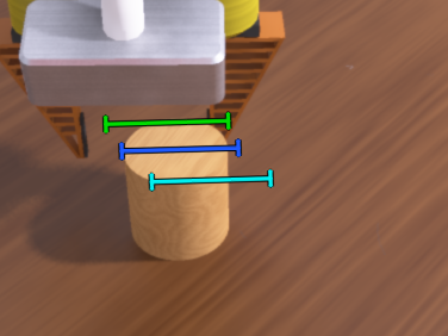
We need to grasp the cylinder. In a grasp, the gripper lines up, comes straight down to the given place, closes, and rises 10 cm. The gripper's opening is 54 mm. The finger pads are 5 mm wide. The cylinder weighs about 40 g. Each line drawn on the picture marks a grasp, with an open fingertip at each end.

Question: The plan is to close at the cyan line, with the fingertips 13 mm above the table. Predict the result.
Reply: A finger hits the cylinder on the way in.
